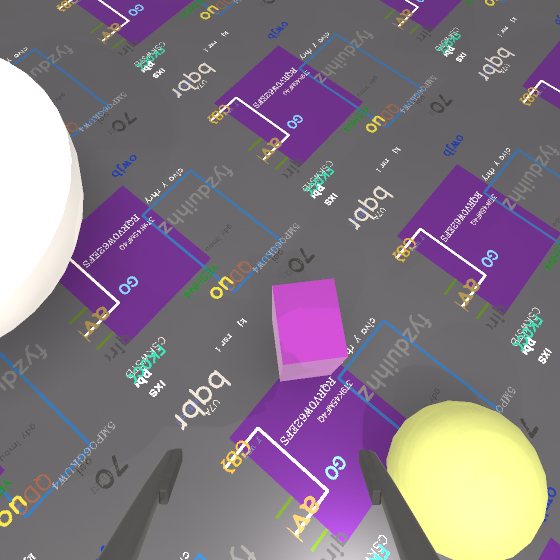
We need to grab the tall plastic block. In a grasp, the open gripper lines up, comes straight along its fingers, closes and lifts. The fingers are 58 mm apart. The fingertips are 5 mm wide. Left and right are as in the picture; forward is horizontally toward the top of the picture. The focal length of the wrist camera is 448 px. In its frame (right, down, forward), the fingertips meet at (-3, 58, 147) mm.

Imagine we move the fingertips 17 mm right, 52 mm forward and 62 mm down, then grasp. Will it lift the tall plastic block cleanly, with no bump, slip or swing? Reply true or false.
true

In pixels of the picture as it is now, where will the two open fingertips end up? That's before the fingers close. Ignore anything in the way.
(248, 337) and (364, 338)

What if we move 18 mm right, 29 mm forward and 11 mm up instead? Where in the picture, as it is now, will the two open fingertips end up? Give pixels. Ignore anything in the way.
(236, 360) and (413, 361)

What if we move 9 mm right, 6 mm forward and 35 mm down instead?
(222, 435) and (363, 436)

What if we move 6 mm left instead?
(164, 454) and (340, 455)

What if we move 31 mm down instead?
(197, 451) and (344, 452)

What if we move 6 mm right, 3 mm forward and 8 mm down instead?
(204, 443) and (370, 443)

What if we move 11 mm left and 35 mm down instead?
(171, 451) and (315, 451)
